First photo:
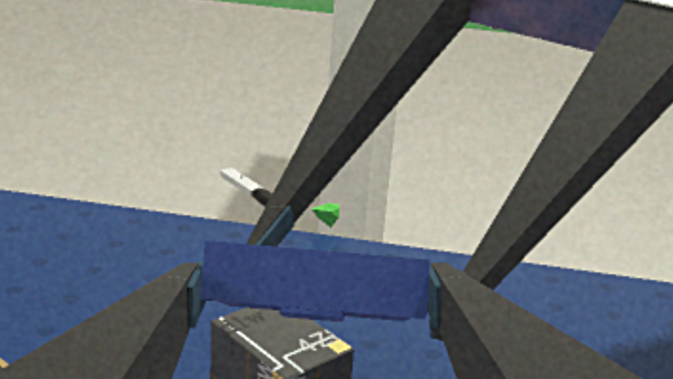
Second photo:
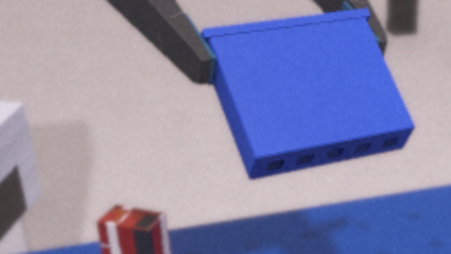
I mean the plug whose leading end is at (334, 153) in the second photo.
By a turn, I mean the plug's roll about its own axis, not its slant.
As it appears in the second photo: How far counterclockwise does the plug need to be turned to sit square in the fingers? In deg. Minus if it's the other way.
-5

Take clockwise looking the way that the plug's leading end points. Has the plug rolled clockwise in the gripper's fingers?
yes
